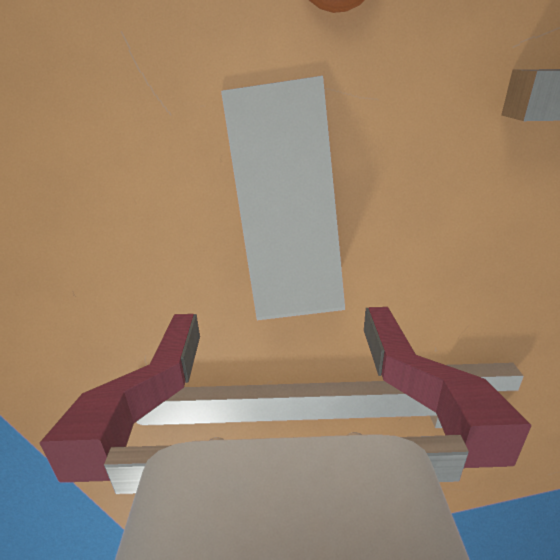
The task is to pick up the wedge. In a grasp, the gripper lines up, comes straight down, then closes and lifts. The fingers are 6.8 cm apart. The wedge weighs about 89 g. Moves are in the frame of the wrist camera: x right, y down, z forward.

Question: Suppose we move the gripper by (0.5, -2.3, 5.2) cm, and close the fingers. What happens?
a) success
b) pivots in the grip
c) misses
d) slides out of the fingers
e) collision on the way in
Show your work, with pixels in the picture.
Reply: Open fingertips: (228, 270) and (353, 266)
Their height above the table: 2.1 cm
Way in: clear.
The fingers overlap it by 0.9 cm from their tips.
Width at the pads: 4.8 cm
Once gripped, the pads press on it about 5° from head-on.
Weight: about 89 g
Center of mass: (290, 231), 1.8 cm horizontally from the middle of where it's gripped
The pads can hold that.
Answer: a
